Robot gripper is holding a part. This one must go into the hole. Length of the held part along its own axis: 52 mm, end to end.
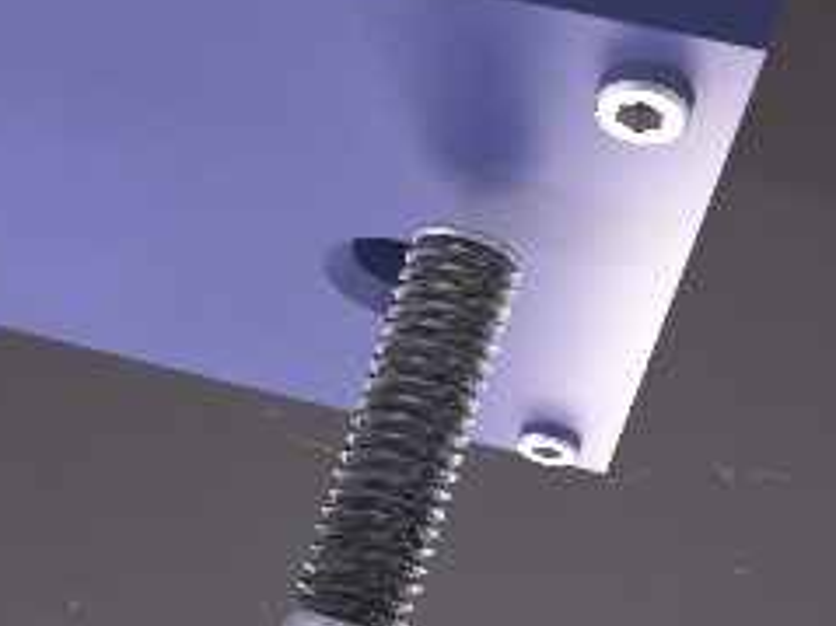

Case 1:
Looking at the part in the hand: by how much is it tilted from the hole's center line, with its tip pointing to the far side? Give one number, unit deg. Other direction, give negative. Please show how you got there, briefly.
If it were straight, the part would be seen about 61° from end-on
It's seen about 71° from end-on
Its rear end leans 71 - 61 = 10° to the far side, so its tip points to the near side
Final answer: -10

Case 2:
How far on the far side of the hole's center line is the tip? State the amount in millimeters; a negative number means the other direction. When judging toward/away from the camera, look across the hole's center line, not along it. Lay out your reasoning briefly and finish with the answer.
Tip at (469, 248), hole at (402, 282)
Gap along the axis ≈ 3.3 mm
Pushed straight in, it lands at (481, 205)
Its miss has a component of 95.6 px to the near side
Scale that way ≈ 6.97 px/mm
Offset = 95.6 / 6.97 = 13.7 mm
Final answer: -13.7

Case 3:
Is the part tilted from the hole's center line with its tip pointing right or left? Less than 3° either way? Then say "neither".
neither

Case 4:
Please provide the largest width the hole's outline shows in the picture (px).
117 px

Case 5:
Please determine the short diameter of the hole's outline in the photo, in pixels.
55 px

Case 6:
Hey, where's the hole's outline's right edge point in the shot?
(458, 298)

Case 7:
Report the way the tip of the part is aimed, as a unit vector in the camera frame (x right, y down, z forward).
[0.31, -0.95, 0.07]

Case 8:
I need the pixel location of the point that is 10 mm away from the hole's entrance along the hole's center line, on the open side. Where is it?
(367, 401)

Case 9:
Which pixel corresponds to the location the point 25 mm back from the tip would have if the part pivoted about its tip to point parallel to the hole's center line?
(370, 596)

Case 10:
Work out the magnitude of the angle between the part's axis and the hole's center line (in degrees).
10°
